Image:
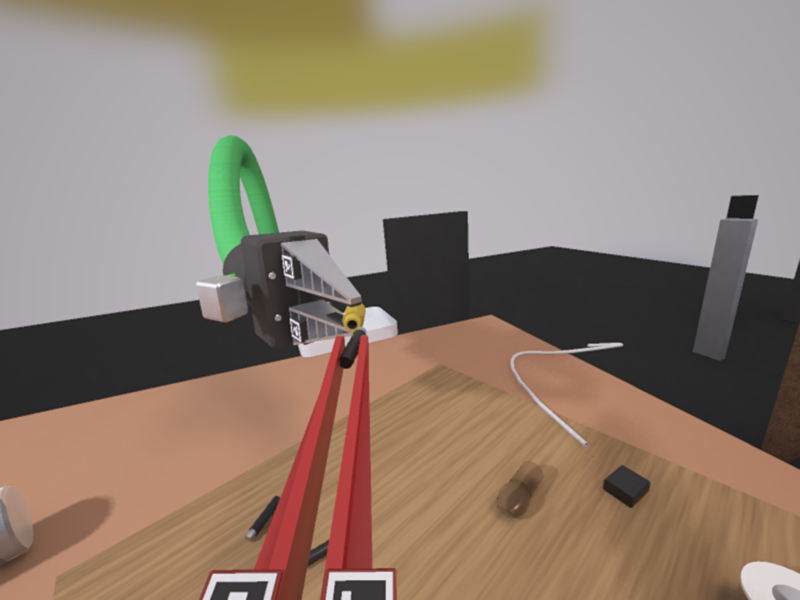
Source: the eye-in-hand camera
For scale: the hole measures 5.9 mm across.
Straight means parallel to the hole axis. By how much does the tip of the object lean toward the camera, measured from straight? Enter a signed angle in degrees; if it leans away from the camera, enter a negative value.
7°
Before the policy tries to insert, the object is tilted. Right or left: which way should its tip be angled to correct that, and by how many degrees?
Left, 10 degrees
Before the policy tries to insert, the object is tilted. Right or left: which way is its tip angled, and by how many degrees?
Right, 10 degrees
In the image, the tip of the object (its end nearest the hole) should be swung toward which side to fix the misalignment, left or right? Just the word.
left
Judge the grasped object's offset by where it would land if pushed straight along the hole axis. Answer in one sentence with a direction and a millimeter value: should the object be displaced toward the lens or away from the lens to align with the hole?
It should be displaced 2 mm away from the lens.
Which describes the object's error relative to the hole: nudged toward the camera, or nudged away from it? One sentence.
It's nudged toward the camera.
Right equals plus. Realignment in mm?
-6 mm
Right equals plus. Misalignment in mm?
6 mm
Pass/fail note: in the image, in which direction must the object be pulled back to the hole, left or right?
Left
